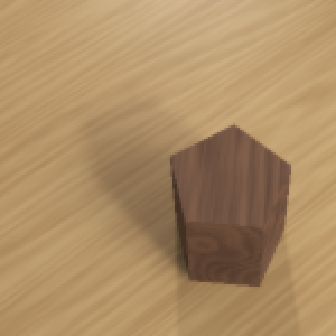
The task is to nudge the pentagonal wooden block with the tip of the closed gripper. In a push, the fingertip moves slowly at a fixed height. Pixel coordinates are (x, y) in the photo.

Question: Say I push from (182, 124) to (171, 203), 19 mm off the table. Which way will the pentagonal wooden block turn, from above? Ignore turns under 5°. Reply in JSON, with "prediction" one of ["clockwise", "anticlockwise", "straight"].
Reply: {"prediction": "anticlockwise"}
